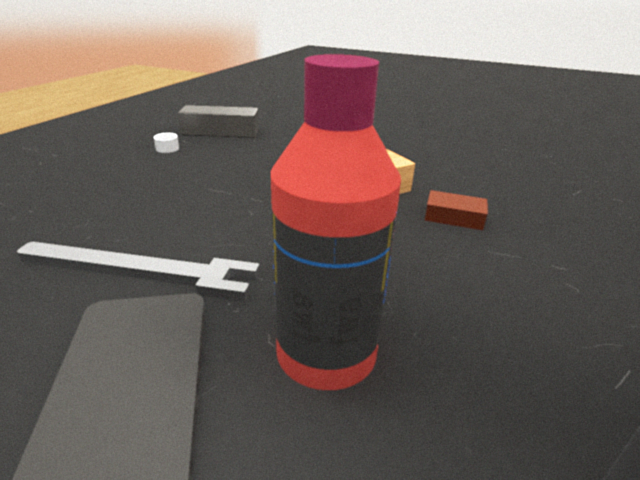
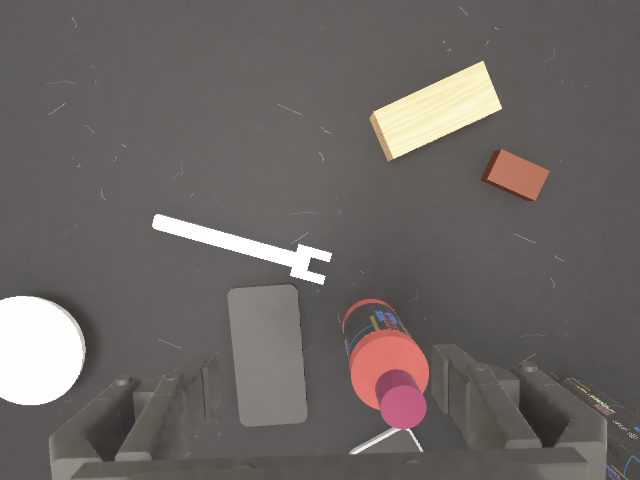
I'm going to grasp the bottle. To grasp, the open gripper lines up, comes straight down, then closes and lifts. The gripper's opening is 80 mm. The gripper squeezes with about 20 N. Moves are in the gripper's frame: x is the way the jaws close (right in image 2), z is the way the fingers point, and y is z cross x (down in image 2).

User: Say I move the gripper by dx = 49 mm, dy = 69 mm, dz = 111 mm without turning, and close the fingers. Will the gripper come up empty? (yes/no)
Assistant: no

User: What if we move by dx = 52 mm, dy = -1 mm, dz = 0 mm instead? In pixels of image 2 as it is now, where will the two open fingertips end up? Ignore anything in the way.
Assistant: (356, 370) and (568, 363)

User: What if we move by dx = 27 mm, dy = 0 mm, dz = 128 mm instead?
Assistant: (304, 293) and (418, 289)

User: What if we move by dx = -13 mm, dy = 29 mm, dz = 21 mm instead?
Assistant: (206, 419) and (389, 413)

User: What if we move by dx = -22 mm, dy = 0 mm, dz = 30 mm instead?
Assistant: (188, 348) and (364, 342)

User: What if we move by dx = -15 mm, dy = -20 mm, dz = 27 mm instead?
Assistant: (198, 306) and (379, 300)

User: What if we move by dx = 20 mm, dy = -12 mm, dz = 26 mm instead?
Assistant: (277, 322) and (458, 316)

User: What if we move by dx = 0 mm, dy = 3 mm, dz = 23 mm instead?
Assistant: (233, 358) and (416, 352)
